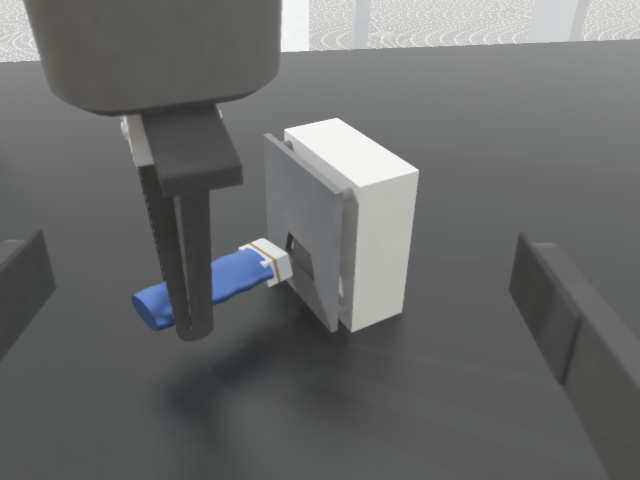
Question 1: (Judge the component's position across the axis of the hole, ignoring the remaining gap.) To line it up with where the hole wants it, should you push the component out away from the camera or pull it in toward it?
Pull in

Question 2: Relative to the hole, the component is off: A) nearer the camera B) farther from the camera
B

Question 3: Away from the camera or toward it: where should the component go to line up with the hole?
Toward it

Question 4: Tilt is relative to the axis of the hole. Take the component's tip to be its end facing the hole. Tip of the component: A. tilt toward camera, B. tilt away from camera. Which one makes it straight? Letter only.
A

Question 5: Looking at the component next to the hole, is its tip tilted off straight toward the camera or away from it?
Its tip is tilted off away from the camera.

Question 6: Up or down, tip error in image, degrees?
Up 6°

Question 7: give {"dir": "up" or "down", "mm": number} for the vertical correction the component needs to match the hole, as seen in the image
{"dir": "down", "mm": 3.0}

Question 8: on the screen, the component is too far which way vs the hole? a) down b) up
b

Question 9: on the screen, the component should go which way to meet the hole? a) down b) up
a

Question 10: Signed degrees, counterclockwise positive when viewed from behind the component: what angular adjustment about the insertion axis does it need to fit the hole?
-4

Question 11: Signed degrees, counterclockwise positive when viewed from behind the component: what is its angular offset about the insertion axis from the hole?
+4
